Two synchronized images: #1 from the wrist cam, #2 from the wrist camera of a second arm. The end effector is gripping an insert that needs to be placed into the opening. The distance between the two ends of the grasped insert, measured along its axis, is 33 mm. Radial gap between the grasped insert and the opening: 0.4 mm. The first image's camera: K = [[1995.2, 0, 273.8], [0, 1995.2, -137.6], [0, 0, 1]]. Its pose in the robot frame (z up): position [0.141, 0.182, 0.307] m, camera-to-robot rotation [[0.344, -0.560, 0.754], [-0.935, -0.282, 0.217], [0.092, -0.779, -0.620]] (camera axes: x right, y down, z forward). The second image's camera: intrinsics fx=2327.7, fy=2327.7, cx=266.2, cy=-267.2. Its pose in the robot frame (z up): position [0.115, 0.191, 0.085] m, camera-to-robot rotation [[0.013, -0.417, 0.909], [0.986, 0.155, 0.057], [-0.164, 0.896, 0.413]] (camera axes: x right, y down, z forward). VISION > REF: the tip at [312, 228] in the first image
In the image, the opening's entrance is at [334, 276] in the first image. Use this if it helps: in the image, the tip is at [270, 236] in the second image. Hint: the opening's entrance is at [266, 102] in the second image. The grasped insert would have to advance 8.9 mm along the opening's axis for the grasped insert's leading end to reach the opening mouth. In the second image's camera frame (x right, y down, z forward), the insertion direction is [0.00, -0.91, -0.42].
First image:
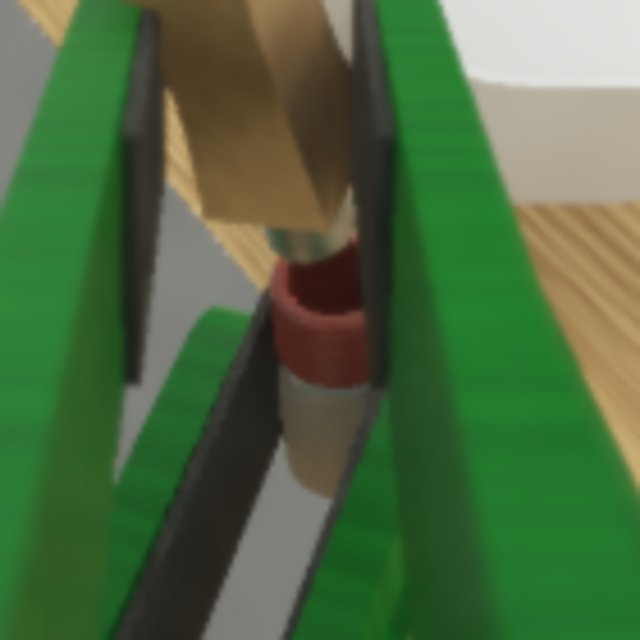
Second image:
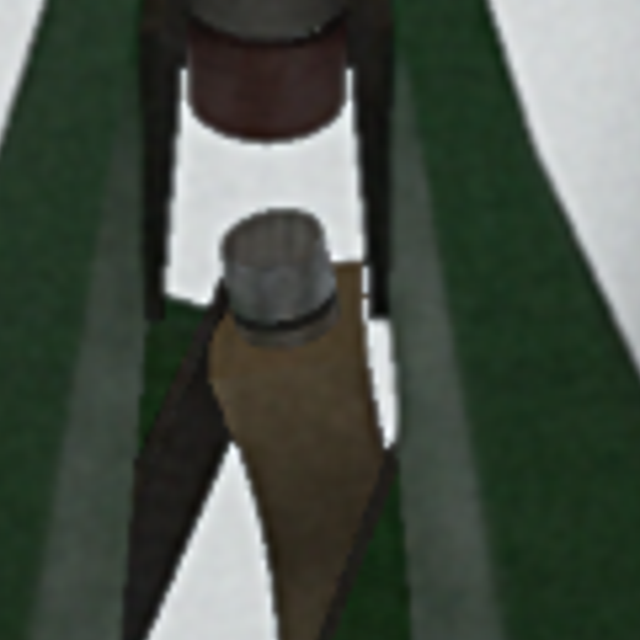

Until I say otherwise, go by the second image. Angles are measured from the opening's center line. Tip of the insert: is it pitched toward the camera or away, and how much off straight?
Away, 4°
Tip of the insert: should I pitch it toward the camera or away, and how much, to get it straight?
Toward, 4°
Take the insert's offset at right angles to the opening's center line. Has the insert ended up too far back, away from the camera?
No
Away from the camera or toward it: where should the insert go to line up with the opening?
Away from it
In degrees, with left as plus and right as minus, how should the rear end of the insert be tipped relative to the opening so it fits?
+11°
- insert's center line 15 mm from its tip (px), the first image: [264, 95]
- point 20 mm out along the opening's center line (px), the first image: [322, 101]
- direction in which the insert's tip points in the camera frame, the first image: [0.26, 0.79, 0.56]
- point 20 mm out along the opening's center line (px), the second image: [266, 333]
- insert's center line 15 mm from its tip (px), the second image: [308, 412]
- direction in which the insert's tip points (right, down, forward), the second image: [-0.18, -0.92, -0.34]
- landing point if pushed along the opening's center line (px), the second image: [270, 129]
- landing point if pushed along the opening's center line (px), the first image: [318, 303]
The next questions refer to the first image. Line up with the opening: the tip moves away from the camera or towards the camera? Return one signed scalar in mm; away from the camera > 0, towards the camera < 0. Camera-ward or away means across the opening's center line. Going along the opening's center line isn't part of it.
2.9
